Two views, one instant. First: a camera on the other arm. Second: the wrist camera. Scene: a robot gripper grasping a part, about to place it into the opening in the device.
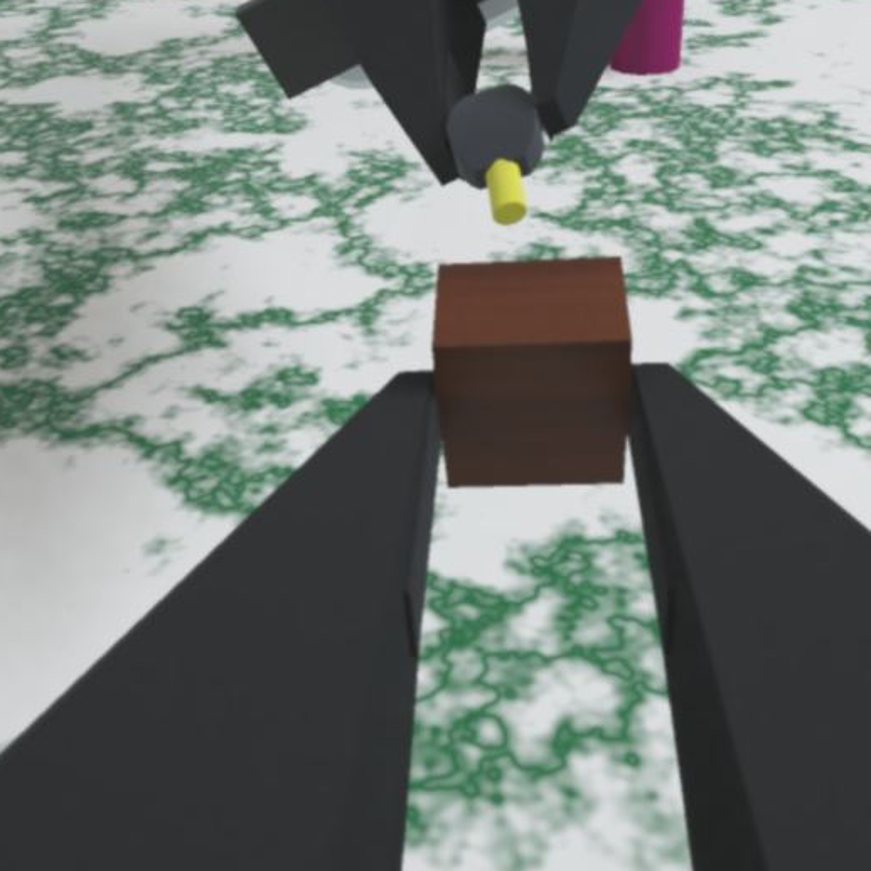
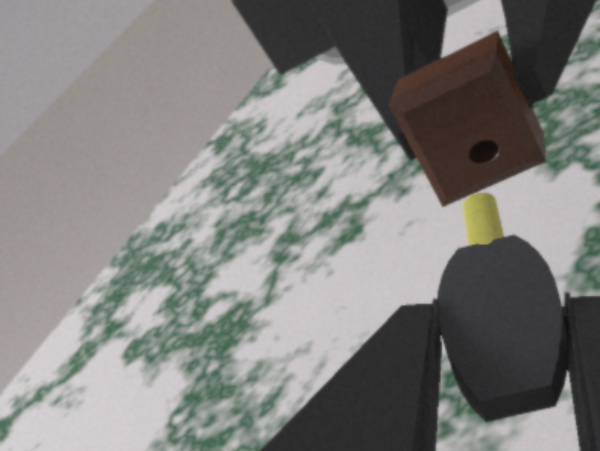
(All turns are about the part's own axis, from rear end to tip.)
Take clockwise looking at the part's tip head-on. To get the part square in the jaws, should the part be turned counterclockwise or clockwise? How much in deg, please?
10° counterclockwise
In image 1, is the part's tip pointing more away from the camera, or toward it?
toward
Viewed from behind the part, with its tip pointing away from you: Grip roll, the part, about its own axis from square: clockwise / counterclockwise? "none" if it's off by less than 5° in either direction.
counterclockwise
